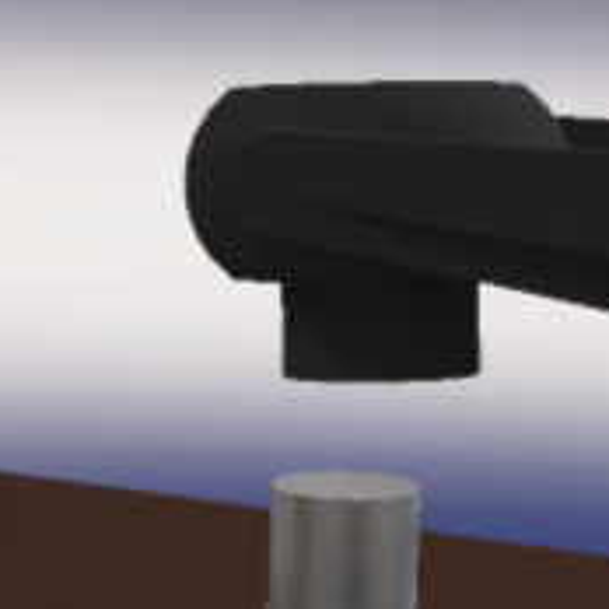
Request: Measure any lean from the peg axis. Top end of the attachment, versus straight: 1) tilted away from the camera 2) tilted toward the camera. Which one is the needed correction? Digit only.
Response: 2
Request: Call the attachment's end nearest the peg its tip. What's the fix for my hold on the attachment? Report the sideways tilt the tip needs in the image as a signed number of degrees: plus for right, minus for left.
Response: -2.8°
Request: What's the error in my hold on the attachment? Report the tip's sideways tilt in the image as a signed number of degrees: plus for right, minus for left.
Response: 2.8°
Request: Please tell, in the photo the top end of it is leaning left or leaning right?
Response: left
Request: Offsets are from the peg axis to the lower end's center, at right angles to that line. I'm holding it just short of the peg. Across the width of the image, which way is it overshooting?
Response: To the right.
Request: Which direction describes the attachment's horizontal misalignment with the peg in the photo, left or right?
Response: Right
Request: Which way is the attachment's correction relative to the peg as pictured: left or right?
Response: Left
